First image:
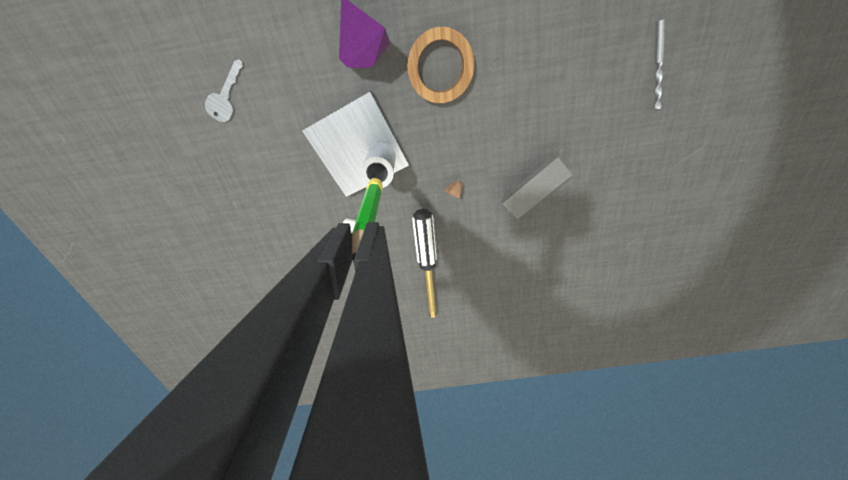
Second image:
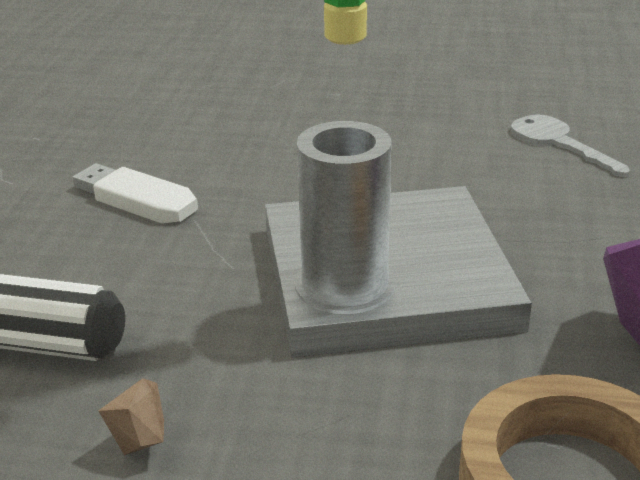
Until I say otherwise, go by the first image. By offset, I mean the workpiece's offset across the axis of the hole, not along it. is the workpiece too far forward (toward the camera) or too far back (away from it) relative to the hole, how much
too far forward, 1 mm

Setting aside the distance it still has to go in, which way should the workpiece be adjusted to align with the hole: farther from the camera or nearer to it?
Farther

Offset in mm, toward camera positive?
1 mm

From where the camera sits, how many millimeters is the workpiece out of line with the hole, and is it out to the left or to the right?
1 mm, to the right

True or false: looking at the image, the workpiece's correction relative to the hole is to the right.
False
